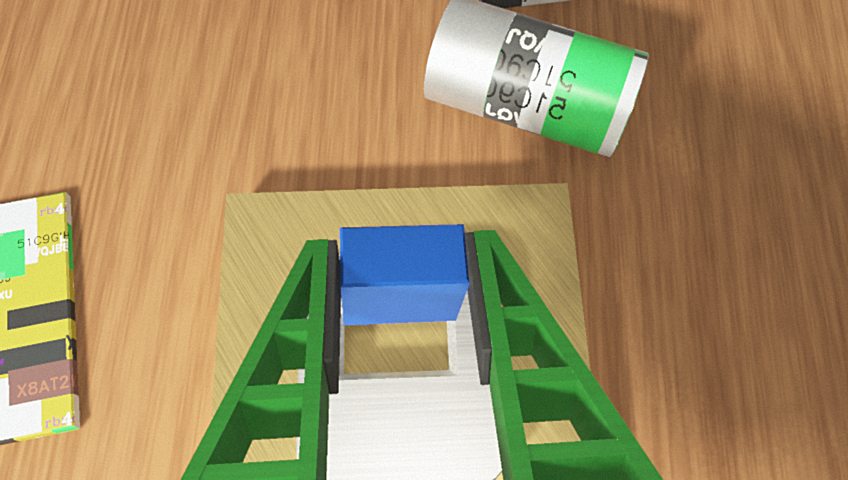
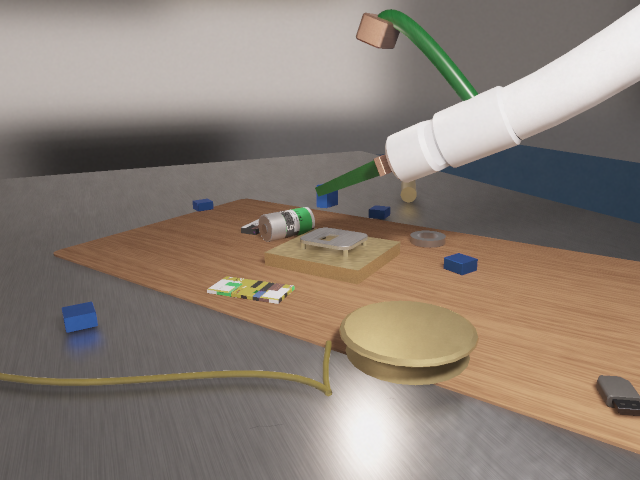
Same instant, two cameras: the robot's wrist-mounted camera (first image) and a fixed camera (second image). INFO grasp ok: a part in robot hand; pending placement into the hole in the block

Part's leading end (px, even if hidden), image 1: (398, 296)
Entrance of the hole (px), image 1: (395, 341)
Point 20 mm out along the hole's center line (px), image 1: (393, 319)
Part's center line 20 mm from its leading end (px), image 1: (403, 260)
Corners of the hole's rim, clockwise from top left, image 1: (343, 314), (446, 310), (449, 368), (343, 372)
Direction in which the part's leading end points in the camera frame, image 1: [-0.07, 0.41, 0.91]
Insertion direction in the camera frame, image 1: [-0.01, 0.37, 0.93]
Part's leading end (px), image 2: (327, 206)
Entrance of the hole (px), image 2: (328, 236)
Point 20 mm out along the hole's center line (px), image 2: (328, 217)
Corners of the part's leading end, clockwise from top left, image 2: (317, 207), (328, 204), (337, 205), (326, 208)
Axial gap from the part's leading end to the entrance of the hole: 31.9 mm
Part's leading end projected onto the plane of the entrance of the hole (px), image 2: (327, 235)
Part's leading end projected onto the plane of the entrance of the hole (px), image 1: (401, 334)

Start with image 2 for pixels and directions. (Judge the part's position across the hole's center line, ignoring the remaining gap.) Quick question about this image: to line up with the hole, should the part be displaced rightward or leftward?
It should be displaced rightward.

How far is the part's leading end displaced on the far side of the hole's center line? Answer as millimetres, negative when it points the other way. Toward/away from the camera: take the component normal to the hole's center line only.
2.1

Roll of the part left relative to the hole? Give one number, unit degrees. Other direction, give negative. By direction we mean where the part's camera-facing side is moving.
-1.4

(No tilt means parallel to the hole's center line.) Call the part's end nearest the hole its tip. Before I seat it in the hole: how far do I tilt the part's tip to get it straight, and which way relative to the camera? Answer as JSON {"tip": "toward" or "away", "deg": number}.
{"tip": "away", "deg": 4.7}

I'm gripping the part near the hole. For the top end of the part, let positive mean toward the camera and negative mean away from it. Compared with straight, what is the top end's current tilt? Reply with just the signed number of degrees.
-4.7
